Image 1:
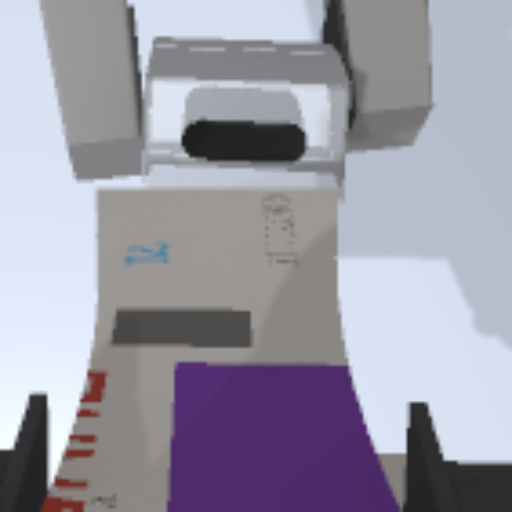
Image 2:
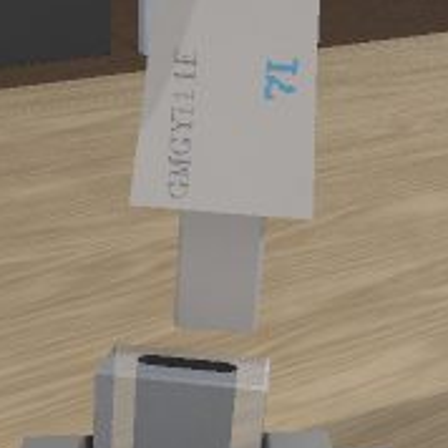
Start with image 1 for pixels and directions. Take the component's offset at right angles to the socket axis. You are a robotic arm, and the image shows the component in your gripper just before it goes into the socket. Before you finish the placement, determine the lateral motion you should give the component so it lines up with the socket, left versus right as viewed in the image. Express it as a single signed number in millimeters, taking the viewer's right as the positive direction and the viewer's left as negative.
+2.6 mm
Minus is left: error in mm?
-2.6 mm
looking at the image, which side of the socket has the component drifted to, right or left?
left
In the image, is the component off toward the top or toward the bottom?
Bottom
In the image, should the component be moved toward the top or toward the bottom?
Top
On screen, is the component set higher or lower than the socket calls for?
lower
